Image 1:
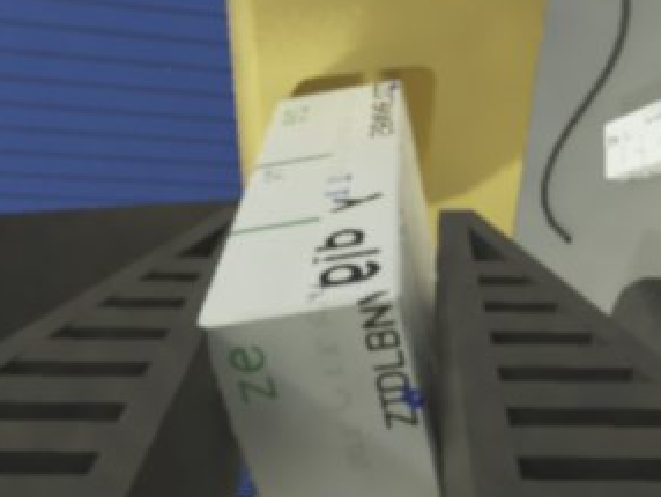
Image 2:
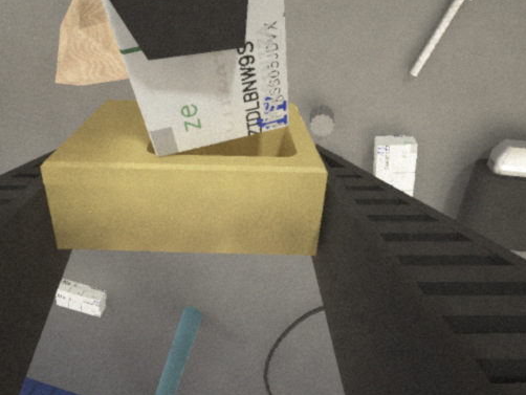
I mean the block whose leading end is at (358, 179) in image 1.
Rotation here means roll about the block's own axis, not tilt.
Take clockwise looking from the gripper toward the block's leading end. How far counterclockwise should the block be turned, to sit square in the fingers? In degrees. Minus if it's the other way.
-11
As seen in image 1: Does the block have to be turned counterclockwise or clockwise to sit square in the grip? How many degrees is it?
clockwise, 11°
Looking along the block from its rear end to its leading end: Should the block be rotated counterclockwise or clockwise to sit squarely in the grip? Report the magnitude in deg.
clockwise, 11°
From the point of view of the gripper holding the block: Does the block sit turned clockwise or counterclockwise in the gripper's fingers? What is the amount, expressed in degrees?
counterclockwise, 11°
